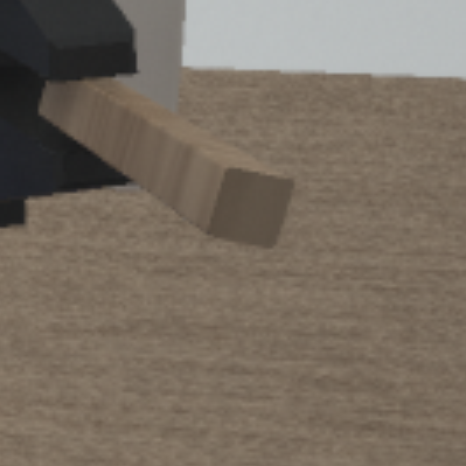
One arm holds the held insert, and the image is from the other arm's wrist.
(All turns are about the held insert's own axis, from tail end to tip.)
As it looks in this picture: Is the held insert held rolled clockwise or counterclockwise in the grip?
clockwise
